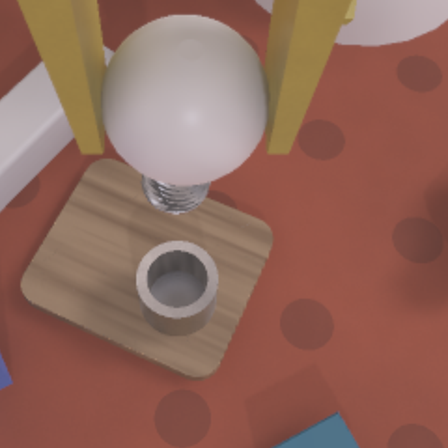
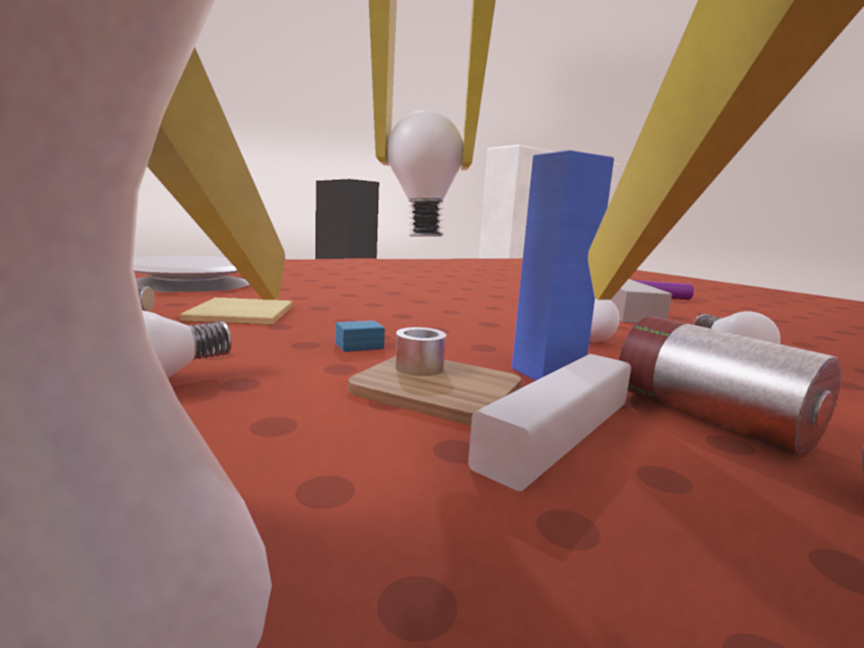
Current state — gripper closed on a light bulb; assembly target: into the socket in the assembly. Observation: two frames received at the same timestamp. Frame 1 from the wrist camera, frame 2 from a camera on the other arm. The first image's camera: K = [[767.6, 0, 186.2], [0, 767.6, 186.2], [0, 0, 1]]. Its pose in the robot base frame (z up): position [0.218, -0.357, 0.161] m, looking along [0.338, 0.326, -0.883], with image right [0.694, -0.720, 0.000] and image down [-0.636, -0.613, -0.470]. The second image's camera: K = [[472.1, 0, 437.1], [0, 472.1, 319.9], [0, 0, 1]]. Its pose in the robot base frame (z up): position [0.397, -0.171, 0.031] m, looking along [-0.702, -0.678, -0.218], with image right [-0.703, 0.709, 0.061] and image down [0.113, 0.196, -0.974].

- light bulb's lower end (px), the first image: [175, 185]
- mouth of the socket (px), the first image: [177, 278]
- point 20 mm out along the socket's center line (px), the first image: [176, 245]
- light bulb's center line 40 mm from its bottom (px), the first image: [188, 69]
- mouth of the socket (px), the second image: [421, 333]
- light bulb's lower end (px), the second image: [426, 236]
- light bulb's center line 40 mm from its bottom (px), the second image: [425, 125]
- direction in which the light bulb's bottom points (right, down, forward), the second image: [0.01, 0.98, 0.20]
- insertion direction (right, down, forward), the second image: [-0.06, 0.97, 0.22]
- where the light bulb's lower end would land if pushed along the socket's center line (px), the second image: [420, 336]
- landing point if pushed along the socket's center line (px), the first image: [177, 260]
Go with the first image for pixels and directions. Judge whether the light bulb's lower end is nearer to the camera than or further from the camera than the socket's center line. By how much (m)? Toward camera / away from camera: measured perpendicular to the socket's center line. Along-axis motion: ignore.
further, 0.005 m
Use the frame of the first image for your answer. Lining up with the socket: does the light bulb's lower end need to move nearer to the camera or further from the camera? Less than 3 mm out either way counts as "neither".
nearer
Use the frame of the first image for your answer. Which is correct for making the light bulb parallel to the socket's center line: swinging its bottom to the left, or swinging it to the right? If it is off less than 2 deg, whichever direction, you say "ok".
right
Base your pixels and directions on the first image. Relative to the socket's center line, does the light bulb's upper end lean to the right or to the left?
right
